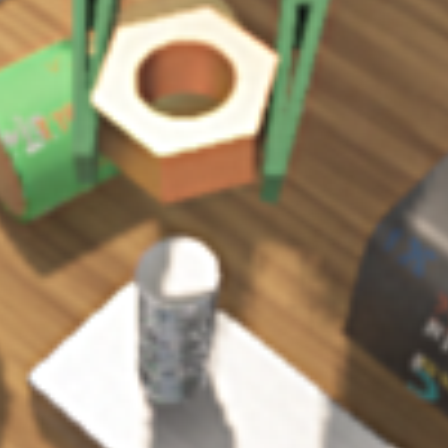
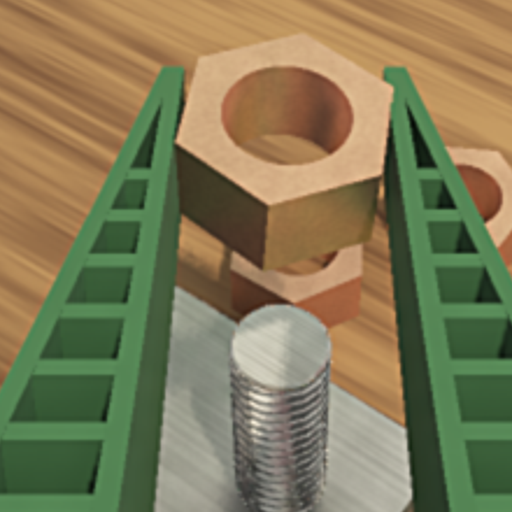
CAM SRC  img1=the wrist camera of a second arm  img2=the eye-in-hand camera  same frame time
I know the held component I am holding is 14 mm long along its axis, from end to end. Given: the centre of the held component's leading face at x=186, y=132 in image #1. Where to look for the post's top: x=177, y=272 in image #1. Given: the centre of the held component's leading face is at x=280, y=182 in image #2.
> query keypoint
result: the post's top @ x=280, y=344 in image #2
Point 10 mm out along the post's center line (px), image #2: x=280, y=305
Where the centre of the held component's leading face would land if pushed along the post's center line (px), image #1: x=177, y=260
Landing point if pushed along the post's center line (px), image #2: x=281, y=358
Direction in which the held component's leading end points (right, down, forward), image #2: [-0.06, 0.73, 0.68]
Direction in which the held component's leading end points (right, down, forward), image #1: [0.10, 0.51, 0.85]
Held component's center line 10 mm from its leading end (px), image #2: x=285, y=132
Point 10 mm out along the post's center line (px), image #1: x=178, y=244
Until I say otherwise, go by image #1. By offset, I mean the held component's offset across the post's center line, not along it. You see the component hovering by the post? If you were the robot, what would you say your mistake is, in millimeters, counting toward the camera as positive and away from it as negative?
-2.6 mm
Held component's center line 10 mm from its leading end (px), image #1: x=185, y=93
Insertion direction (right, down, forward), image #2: [0.00, 0.74, 0.67]
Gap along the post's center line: 40.8 mm
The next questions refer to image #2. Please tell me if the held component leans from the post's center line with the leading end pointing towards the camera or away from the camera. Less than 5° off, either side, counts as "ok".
ok
